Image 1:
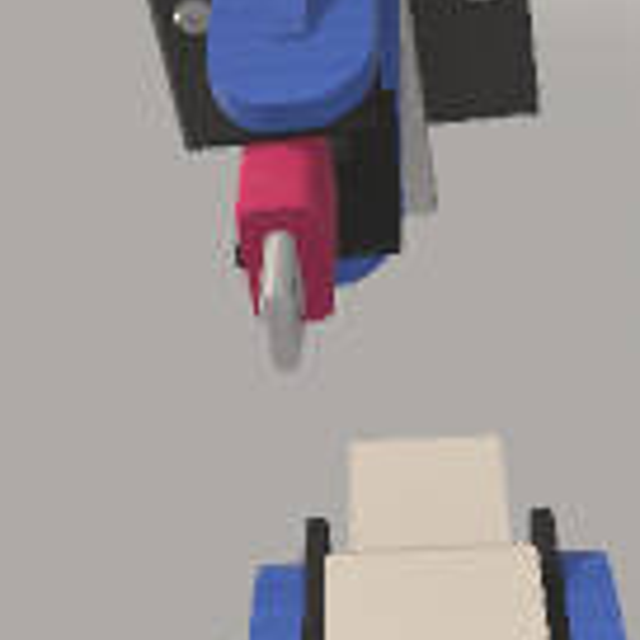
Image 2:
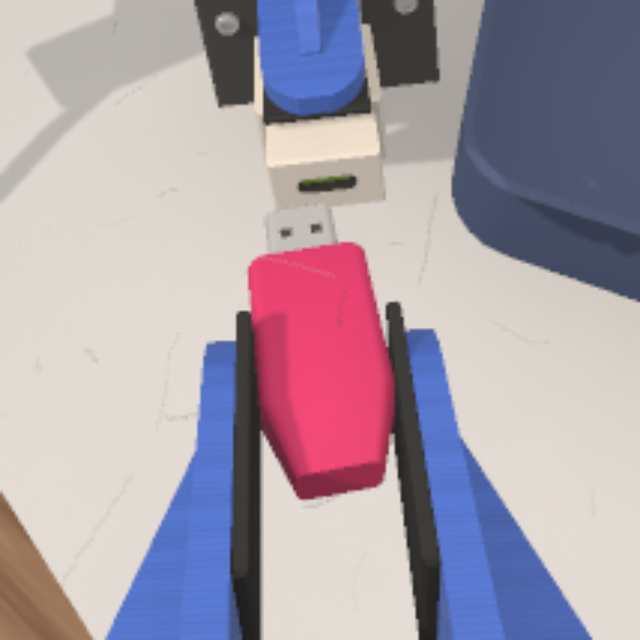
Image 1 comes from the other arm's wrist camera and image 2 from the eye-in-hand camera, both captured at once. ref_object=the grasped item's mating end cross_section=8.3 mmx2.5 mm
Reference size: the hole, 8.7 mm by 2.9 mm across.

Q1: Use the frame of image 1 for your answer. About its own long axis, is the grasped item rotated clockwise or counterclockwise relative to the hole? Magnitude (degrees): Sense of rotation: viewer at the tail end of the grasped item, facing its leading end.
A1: clockwise, 4°

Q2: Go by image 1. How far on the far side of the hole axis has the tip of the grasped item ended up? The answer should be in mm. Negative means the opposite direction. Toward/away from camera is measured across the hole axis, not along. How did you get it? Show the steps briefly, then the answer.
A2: Image 1: leading end at [280, 335], hole at [428, 505]
Image 2: leading end at [297, 212], hole at [327, 184]
Let g be the gap along the axis, d the offset away from image 1's camera, and s the offset to the right in image 1
s ≈ -11.2 mm
In image 1 it looks 11.9 mm out along the axis: 0.85 g - 0.52 d - 0.03 s = 11.9
In image 2 it looks -3.9 mm across the axis (right is positive): 0.99 d + 0.11 s = -3.9
Solving: g = 12.0 mm, d = -2.7 mm
Final answer: -2.7

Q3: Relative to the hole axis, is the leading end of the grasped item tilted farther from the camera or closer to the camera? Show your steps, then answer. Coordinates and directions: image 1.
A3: Leading end at [280, 335]
20 mm back along its center line: [292, 161]
If it were straight, that would be at [290, 144]
The difference has a component of 16.0 px farther from the camera
At about 7.87 px/mm, that's 16.0 / 7.87 = 2.0 mm
Its tail end leans asin(2.0 / 20) = 6° that way, so its leading end points closer to the camera
Final answer: closer

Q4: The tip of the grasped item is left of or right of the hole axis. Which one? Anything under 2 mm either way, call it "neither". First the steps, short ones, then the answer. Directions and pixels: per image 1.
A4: Leading end at [280, 335], hole at [428, 505]
Gap along the axis ≈ 11.9 mm
Pushed straight in, it lands at [272, 483]
Its miss has a component of 155.7 px left
Scale that way ≈ 13.88 px/mm
Offset = 155.7 / 13.88 = 11.2 mm
Final answer: left

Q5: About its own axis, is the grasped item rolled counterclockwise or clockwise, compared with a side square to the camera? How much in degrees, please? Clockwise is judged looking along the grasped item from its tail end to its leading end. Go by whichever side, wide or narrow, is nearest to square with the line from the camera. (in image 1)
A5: clockwise, 12°
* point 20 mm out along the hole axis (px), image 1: [415, 271]
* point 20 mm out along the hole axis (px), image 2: [340, 334]
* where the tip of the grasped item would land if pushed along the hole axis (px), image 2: [293, 131]
